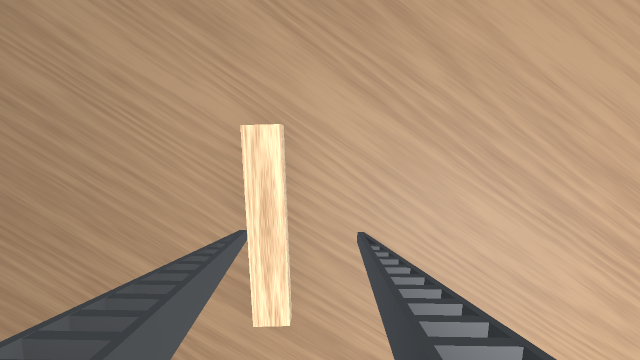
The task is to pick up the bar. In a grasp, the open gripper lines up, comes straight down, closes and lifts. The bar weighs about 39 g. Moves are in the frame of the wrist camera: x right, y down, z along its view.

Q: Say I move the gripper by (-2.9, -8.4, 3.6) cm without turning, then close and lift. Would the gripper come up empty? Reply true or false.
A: true
